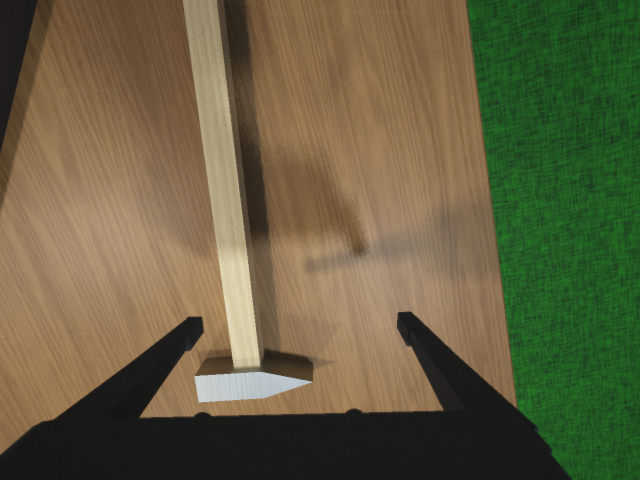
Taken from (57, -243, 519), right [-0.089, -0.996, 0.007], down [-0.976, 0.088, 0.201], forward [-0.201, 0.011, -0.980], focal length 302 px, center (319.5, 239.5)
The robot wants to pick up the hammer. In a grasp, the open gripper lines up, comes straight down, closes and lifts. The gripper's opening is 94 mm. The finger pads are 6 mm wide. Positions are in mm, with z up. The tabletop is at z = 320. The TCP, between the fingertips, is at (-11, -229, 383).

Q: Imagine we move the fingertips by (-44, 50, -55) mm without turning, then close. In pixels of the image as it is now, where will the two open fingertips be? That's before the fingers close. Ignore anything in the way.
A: (172, 350) and (307, 347)

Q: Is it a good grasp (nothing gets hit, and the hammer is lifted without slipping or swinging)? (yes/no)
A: yes
